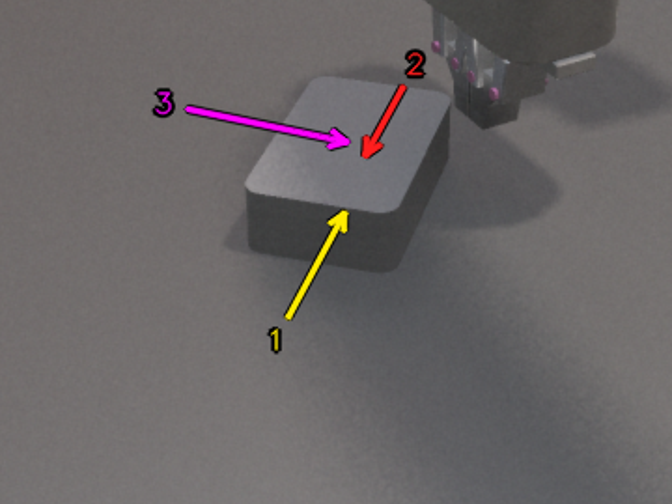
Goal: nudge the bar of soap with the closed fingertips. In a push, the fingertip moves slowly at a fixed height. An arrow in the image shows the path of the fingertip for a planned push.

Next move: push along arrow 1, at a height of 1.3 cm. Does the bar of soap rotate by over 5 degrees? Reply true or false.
false
